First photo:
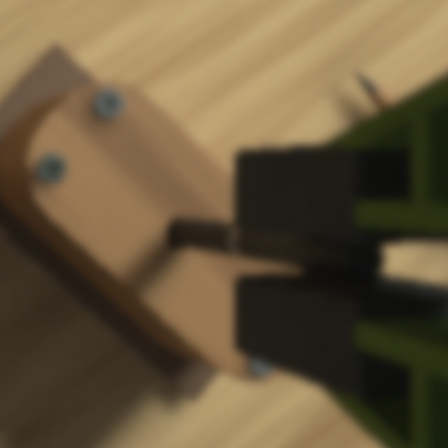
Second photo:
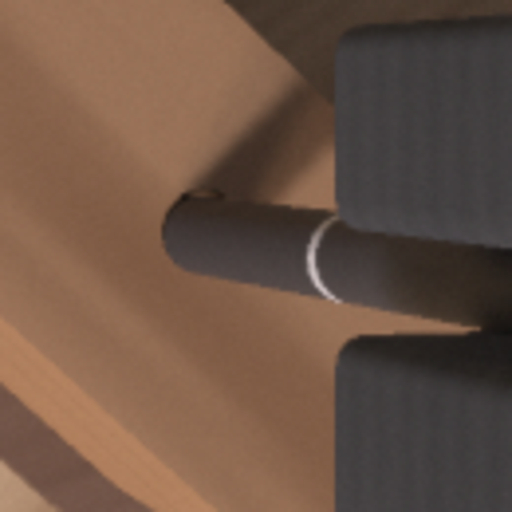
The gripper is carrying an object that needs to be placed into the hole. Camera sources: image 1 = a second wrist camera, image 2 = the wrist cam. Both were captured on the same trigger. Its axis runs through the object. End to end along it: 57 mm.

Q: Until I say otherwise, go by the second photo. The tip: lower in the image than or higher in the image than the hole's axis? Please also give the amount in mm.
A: Lower, 0.3 mm
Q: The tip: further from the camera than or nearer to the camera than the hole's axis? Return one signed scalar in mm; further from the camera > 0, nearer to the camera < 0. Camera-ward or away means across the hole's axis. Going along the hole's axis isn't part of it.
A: -0.5
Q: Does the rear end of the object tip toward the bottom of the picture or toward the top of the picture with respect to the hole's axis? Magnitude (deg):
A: 0°
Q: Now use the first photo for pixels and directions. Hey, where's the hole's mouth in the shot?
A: (180, 233)
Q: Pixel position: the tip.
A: (186, 232)
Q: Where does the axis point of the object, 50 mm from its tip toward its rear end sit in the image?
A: (336, 254)
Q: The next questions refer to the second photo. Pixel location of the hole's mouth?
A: (202, 231)
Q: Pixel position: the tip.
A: (199, 235)
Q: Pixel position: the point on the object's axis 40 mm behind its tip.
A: (471, 275)
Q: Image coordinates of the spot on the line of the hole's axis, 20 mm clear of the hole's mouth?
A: (319, 248)
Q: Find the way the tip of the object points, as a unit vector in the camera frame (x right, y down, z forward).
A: [-0.29, 0.00, 0.96]
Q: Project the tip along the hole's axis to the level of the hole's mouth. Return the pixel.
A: (193, 234)
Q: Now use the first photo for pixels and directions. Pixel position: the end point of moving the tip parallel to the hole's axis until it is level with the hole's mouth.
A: (183, 232)
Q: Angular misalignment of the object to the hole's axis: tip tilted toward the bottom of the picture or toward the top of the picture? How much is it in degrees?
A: 0°
